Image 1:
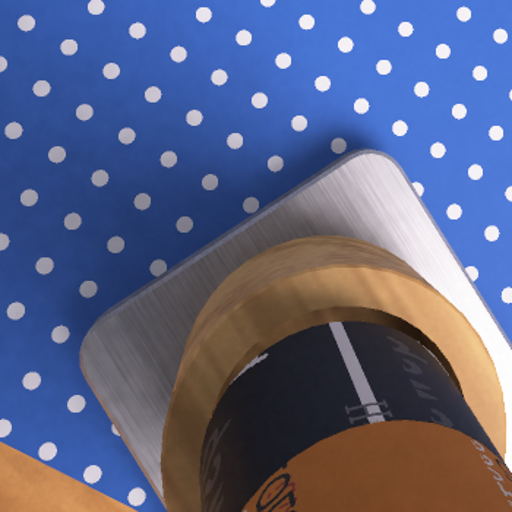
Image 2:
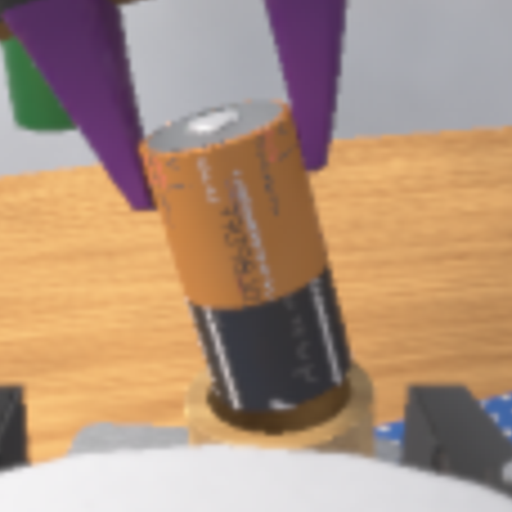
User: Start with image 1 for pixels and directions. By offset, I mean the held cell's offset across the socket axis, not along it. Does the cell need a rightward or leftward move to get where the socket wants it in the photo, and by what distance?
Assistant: Rightward, 0.8 mm

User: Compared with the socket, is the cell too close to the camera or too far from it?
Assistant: Too close

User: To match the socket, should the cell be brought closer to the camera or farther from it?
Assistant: Farther

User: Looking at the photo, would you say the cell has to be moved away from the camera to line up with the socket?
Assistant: Yes

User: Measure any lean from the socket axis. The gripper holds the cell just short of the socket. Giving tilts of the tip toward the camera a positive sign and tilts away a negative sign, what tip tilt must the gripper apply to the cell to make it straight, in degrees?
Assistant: -10.9°
